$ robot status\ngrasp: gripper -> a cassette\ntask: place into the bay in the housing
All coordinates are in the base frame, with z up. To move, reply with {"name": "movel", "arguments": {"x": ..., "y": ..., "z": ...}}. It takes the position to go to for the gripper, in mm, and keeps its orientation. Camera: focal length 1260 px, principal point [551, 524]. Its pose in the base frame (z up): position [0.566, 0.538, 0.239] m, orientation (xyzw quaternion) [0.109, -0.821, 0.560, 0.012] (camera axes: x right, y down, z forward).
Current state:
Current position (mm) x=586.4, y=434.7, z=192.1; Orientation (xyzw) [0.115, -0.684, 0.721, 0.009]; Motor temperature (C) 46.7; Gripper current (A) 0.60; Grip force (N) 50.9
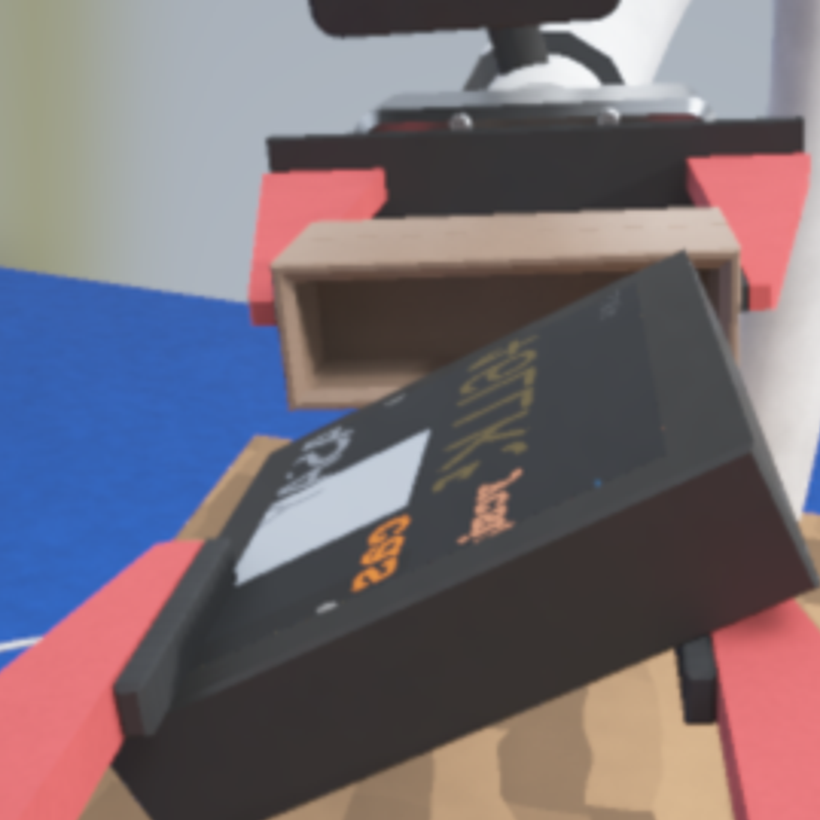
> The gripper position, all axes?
x=586.4, y=434.7, z=192.1
